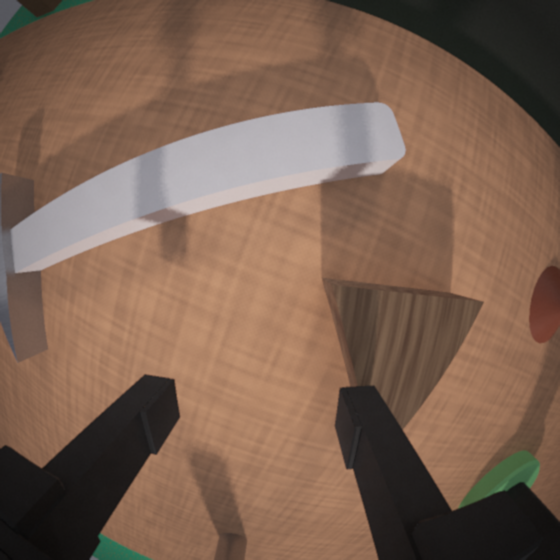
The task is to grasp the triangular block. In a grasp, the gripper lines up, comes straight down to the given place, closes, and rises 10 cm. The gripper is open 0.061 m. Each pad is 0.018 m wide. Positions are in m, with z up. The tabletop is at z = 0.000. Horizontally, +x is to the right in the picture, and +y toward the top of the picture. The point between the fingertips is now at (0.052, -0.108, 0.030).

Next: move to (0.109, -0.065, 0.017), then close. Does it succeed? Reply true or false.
false
